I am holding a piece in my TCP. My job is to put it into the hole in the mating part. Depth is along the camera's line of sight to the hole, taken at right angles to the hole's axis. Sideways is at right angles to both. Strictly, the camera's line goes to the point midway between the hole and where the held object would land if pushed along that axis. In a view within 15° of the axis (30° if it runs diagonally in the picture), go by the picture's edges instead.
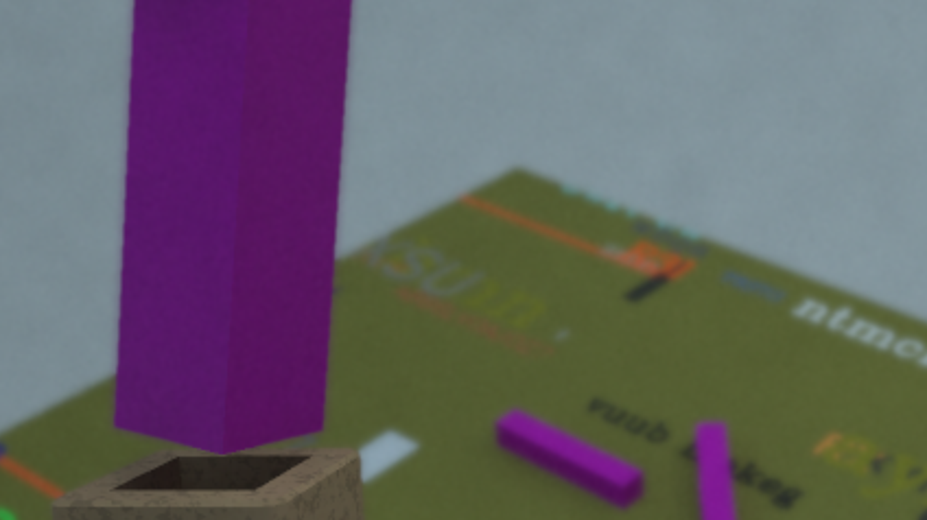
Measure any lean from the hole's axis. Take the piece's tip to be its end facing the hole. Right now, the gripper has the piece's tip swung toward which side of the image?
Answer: Left

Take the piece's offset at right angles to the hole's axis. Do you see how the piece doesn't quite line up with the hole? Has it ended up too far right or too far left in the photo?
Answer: It's ended up too far right.

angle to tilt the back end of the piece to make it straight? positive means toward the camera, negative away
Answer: -4°

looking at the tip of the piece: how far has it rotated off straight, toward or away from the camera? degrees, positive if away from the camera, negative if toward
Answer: +4°

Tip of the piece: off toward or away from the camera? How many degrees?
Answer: Away, 4°
